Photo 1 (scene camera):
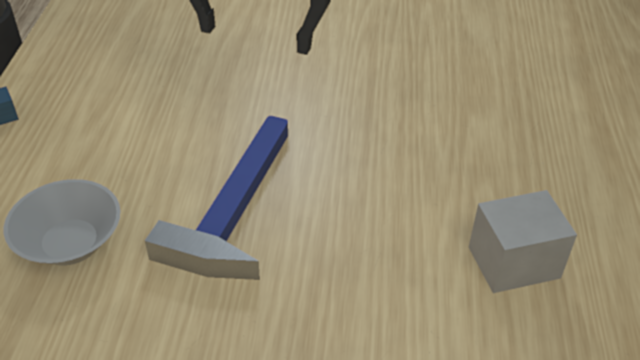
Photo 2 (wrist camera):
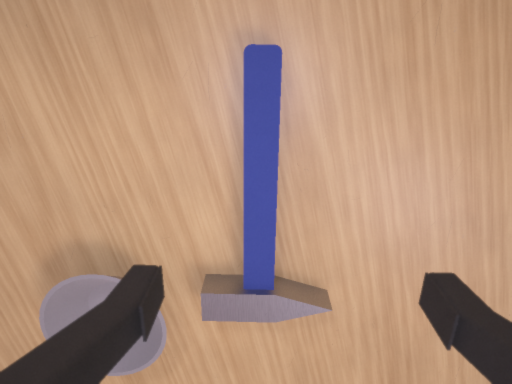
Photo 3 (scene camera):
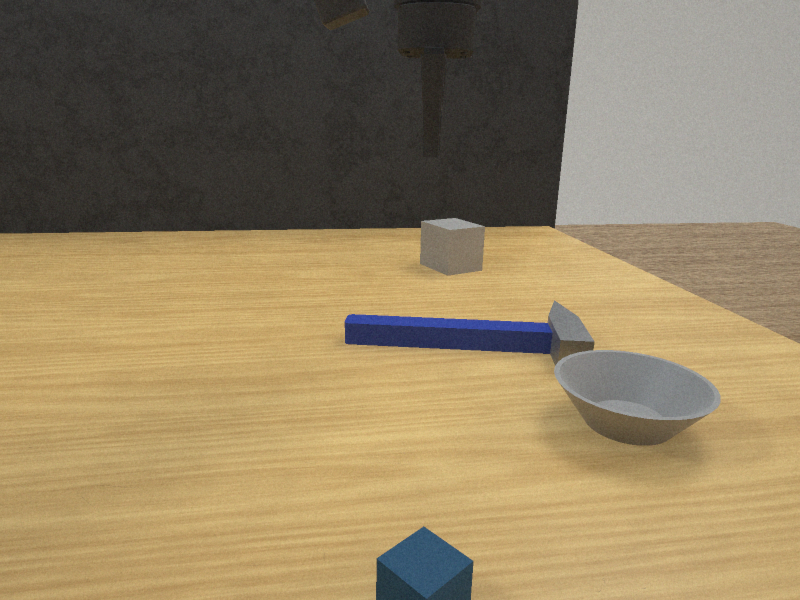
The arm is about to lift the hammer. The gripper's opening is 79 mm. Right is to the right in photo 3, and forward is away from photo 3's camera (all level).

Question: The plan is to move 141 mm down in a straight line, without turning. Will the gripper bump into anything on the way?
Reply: No
